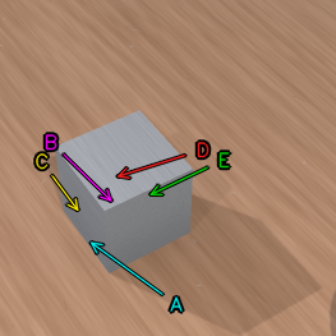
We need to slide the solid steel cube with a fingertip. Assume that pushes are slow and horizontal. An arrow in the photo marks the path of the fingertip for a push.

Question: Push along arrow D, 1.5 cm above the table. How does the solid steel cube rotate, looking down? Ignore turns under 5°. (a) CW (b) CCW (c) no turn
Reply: b
